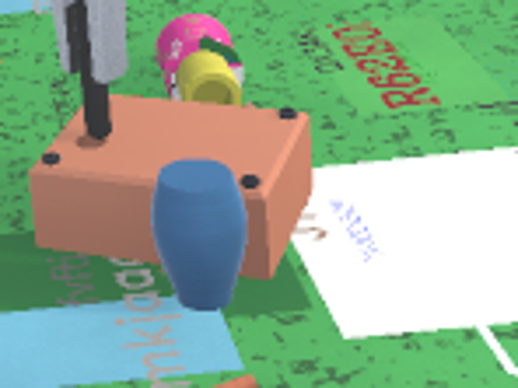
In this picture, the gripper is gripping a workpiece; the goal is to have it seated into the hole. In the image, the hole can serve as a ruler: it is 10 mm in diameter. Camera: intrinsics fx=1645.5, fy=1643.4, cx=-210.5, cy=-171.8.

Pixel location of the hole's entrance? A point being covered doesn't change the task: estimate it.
[90, 141]
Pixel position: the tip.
[99, 135]
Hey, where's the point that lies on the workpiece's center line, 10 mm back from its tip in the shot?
[96, 106]
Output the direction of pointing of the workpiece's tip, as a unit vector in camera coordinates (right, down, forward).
[0.13, 0.96, 0.24]
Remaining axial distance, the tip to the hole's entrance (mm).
0.6 mm
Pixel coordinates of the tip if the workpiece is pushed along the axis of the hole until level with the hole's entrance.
[99, 136]
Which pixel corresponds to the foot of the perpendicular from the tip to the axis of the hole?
[90, 139]
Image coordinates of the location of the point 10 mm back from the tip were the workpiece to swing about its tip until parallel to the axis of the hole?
[96, 106]
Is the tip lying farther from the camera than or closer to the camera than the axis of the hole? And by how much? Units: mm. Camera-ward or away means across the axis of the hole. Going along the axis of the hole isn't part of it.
Can't tell exactly from this view: somewhere between 1.0 mm closer and 10.0 mm farther. A closer look or another angle would help.
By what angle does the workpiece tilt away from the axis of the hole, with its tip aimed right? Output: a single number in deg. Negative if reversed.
0
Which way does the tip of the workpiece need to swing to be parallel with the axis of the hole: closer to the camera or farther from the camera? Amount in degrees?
Unclear from this view: somewhere between 13° closer and 21° farther. I'd look again from closer, or from another side.
